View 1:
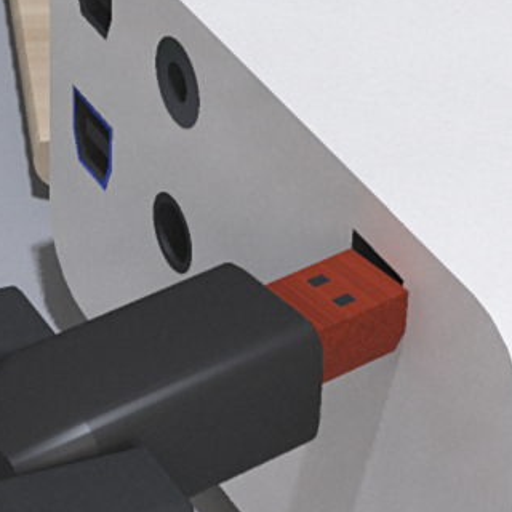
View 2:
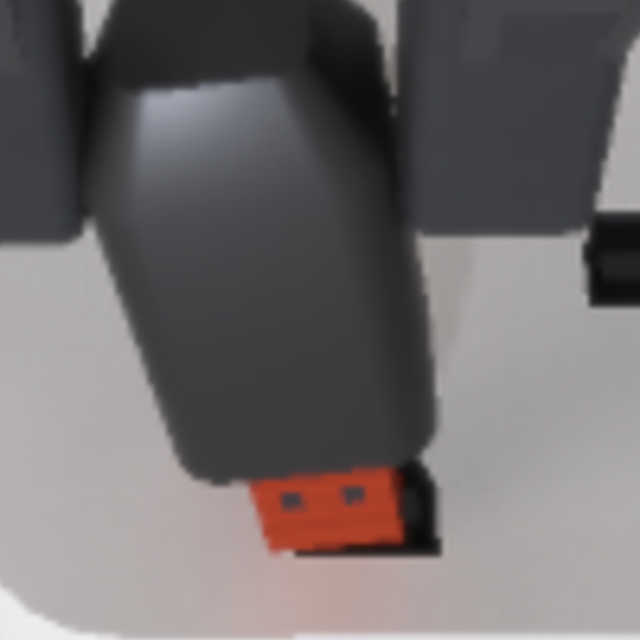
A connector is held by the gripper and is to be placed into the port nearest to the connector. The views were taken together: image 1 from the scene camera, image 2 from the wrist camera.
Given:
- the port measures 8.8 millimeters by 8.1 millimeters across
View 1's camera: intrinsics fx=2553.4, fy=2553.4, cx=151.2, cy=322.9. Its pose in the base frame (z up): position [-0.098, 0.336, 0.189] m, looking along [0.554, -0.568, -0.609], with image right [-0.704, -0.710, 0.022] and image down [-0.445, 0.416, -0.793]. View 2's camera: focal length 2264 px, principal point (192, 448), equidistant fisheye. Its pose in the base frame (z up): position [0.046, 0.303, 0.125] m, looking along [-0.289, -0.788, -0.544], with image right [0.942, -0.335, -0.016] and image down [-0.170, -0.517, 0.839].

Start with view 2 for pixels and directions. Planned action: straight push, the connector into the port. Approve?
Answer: Not yet. Tilt the connector's rear end 9.0° to the right, pivoting on its tip. Shift the connector 1.9 mm to the right. Then push it straight in.
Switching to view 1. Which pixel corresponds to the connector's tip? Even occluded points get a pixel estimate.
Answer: (378, 301)
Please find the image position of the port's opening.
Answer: (374, 289)
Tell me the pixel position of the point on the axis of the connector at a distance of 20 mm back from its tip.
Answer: (198, 382)
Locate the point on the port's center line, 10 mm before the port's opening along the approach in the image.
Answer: (277, 318)
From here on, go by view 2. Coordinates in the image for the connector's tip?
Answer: (334, 496)
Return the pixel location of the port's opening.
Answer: (365, 499)
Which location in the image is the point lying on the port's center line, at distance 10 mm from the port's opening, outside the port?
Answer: (371, 407)
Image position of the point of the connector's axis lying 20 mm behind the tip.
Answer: (282, 298)
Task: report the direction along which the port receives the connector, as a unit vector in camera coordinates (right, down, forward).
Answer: [0.03, 0.54, 0.84]
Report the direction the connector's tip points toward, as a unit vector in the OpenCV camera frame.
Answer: [0.19, 0.54, 0.82]
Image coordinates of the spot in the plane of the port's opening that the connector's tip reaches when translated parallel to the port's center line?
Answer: (333, 502)
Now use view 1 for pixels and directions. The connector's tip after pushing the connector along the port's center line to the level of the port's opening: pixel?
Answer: (386, 299)
